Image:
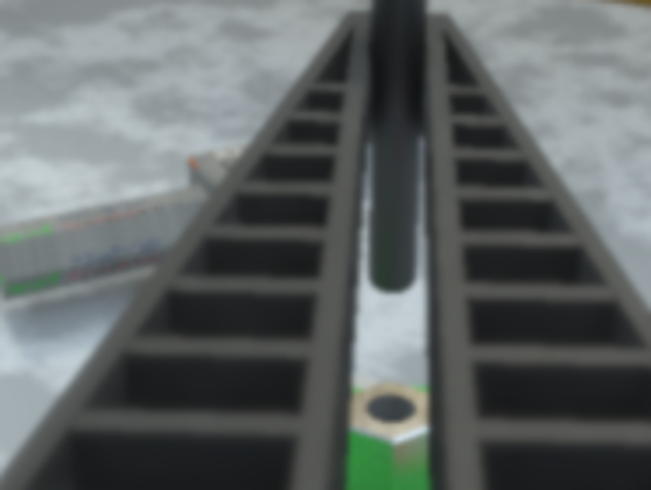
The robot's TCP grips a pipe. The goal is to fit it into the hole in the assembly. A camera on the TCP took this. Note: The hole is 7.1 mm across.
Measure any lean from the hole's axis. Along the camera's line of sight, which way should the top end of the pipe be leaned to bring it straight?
Away from the camera
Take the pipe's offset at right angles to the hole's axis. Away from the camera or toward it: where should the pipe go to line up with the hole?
Toward it
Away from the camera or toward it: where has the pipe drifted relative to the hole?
Away from it
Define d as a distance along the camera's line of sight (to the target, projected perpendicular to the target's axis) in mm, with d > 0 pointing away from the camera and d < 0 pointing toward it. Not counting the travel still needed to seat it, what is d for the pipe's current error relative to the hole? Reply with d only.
4
